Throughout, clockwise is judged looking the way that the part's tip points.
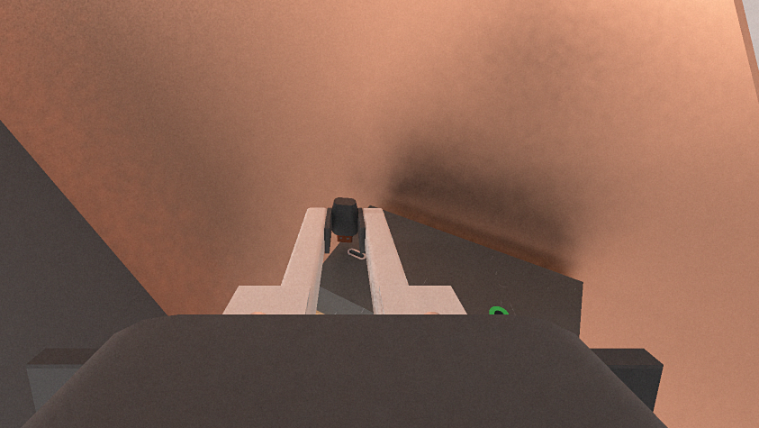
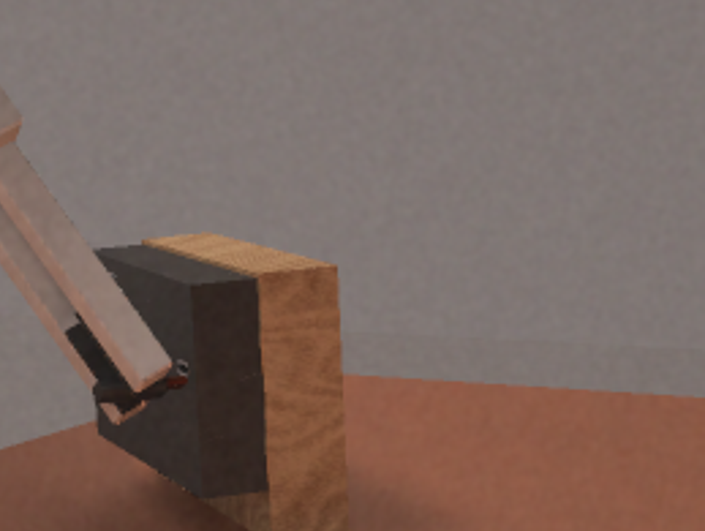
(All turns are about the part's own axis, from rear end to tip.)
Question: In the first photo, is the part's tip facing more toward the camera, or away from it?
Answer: Away
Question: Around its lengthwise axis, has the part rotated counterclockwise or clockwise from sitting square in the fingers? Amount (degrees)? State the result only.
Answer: 6° clockwise
